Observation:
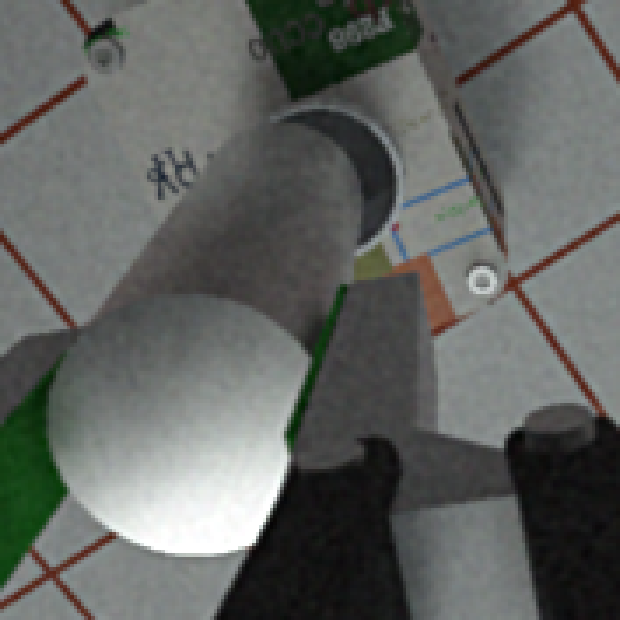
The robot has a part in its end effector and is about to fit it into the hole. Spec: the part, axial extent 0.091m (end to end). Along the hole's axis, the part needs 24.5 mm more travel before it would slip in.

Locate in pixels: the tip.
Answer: (281, 201)

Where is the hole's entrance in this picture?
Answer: (321, 183)

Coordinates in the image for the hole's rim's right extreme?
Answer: (397, 183)

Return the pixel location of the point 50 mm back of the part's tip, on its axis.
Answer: (243, 294)

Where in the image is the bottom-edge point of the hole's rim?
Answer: (324, 256)

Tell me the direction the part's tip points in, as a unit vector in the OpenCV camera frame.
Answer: [-0.06, -0.28, 0.96]

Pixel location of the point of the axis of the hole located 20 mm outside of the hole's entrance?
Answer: (306, 212)

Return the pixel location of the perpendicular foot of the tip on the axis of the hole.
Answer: (302, 219)

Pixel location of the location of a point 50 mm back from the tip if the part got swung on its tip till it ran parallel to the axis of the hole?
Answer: (217, 301)

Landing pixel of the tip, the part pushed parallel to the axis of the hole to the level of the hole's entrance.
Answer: (302, 167)

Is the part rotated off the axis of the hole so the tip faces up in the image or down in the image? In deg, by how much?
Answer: Down, 1°

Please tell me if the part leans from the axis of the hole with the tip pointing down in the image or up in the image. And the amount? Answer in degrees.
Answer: Down, 1°

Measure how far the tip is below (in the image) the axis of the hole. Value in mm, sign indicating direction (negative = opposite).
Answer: -2.9

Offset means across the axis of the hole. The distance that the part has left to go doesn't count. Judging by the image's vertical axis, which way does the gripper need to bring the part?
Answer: Down

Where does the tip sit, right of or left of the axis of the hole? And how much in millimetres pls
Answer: Left, 3.2 mm

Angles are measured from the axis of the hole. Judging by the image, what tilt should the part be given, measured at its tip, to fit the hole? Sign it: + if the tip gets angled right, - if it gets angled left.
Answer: 4°

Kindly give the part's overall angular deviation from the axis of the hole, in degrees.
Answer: 4°
